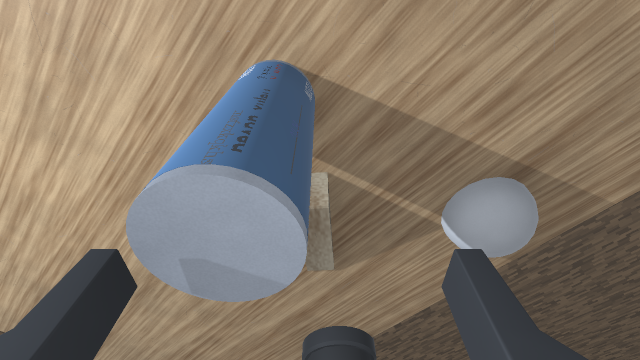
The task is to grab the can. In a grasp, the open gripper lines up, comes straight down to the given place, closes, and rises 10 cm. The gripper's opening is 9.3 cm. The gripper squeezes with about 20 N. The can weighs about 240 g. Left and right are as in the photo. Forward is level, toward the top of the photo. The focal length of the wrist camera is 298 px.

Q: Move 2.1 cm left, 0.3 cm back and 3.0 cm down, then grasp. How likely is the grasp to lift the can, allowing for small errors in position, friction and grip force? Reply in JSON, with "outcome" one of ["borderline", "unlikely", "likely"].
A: {"outcome": "likely"}

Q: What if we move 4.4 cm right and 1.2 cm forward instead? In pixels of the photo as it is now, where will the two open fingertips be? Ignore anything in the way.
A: [275, 241] and [621, 241]

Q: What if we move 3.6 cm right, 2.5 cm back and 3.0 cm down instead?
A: [272, 251] and [494, 251]

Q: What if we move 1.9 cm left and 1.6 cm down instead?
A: [96, 231] and [373, 231]

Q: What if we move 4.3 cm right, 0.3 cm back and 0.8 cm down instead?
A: [278, 254] and [569, 254]

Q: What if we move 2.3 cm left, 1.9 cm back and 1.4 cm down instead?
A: [105, 273] and [359, 273]

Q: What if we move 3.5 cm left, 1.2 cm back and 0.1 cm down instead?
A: [34, 289] and [326, 290]

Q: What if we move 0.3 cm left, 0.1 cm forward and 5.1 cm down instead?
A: [184, 174] and [400, 174]

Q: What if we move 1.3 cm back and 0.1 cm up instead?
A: [140, 299] and [439, 300]
